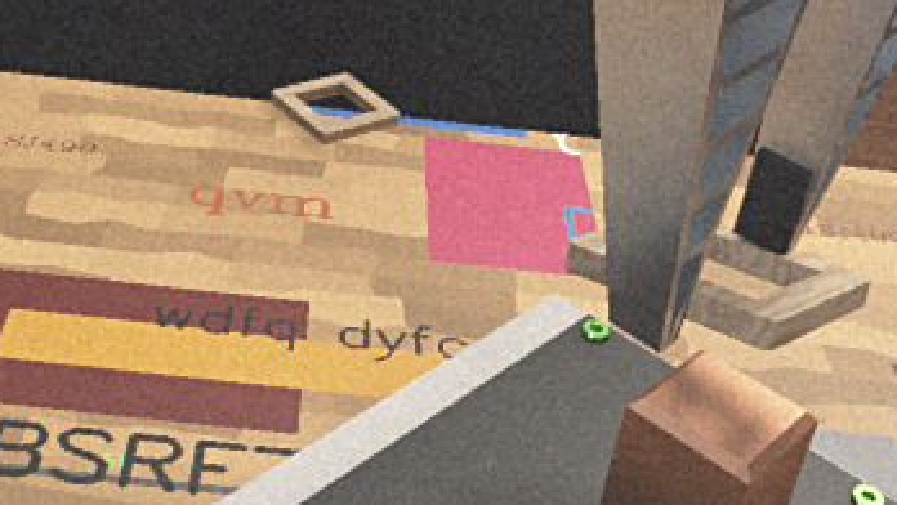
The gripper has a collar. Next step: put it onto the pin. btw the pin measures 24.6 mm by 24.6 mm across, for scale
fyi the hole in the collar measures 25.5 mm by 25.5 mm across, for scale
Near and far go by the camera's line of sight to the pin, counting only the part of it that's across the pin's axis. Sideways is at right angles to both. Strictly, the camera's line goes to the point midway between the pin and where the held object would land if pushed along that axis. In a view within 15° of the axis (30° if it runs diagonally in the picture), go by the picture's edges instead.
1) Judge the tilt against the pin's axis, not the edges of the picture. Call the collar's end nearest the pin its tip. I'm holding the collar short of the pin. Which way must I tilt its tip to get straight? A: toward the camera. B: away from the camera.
B

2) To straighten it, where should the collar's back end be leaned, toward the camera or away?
It should be leaned toward the camera.

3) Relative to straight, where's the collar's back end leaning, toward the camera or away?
It's leaning away from the camera.

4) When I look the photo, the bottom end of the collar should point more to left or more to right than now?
left

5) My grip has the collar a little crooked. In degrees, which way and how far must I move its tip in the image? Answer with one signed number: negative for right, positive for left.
4°

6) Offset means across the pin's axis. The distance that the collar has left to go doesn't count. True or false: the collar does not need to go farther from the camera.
True

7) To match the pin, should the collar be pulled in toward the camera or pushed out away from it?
Pulled in

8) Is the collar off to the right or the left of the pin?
It's off to the left.

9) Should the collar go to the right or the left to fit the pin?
It should go to the right.
